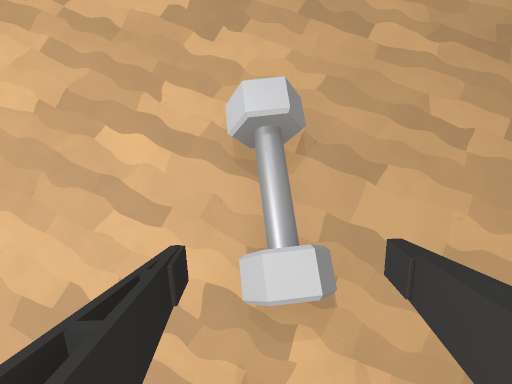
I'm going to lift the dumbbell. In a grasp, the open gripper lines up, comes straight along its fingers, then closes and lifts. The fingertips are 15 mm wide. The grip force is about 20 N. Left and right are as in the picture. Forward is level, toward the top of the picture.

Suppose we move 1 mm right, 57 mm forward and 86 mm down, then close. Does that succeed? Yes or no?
No
